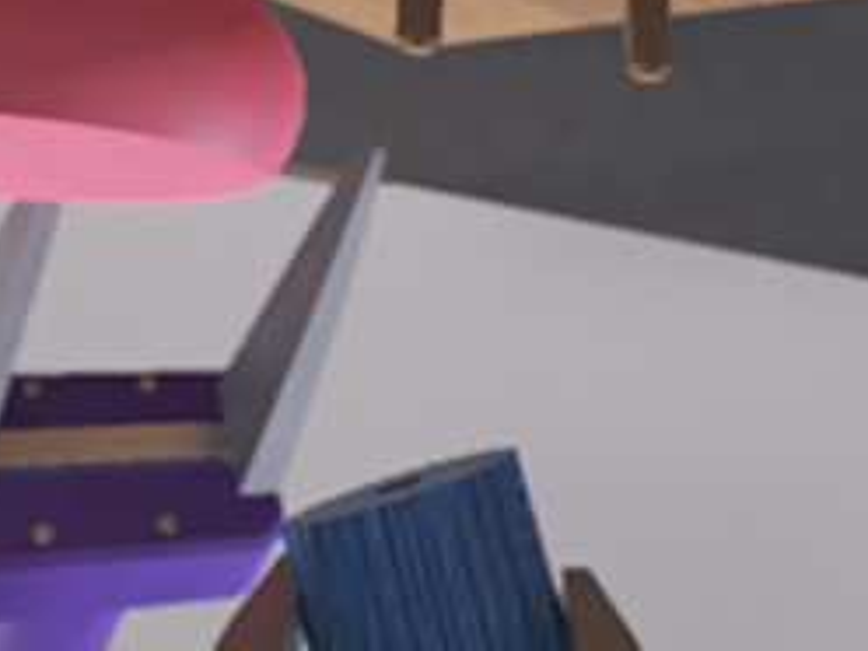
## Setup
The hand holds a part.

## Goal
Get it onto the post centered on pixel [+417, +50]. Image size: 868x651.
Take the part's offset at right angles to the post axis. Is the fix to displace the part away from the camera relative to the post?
No

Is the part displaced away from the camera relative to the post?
Yes

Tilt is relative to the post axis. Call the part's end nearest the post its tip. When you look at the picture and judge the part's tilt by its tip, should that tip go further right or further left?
The tip should go further right.

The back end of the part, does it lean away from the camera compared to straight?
Yes

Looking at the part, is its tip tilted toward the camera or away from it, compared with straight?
toward

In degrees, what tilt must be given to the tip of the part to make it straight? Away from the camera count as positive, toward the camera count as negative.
+2°
